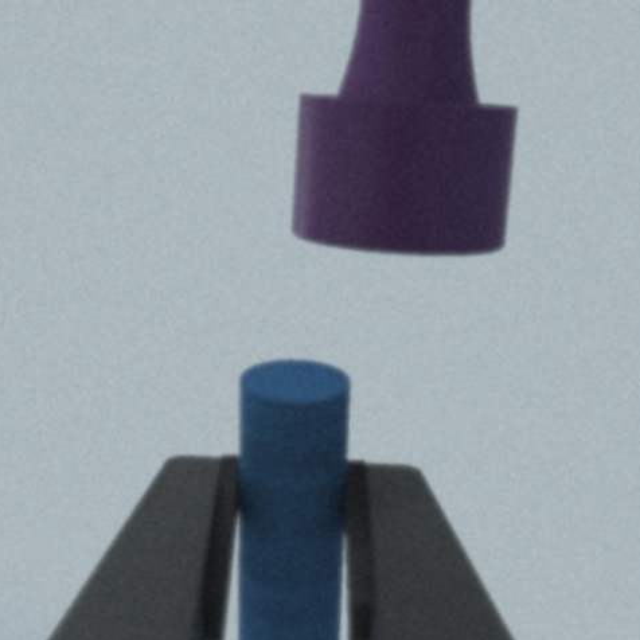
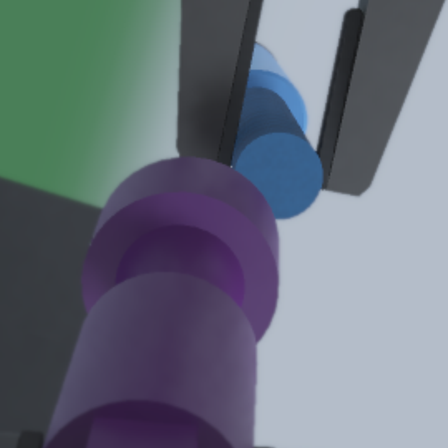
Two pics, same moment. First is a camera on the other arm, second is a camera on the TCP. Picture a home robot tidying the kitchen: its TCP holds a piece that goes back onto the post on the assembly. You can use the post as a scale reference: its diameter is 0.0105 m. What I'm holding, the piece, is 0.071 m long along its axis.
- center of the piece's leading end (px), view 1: (397, 240)
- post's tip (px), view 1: (295, 379)
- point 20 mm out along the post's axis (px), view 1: (300, 172)
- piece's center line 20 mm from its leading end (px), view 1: (413, 27)
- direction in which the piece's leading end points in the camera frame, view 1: [-0.06, 0.97, 0.22]
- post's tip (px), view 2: (278, 176)
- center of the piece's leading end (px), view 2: (187, 244)
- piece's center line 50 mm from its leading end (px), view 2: (151, 445)
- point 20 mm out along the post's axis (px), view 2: (290, 205)
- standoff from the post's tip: 1.17 cm
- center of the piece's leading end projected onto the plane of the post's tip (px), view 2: (187, 225)
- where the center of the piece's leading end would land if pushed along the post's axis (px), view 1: (391, 352)
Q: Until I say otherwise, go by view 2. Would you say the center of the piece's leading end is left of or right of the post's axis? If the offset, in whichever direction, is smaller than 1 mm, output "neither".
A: left
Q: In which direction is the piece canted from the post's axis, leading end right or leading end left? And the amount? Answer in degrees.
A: right, 4°
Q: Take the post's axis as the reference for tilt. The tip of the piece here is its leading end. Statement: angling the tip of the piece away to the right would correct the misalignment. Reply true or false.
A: false
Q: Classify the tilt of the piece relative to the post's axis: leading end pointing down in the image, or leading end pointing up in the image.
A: up
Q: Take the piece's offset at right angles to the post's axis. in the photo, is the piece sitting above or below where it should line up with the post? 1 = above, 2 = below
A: 2
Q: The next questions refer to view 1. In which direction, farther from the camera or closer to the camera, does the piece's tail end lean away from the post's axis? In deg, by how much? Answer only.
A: farther, 8°
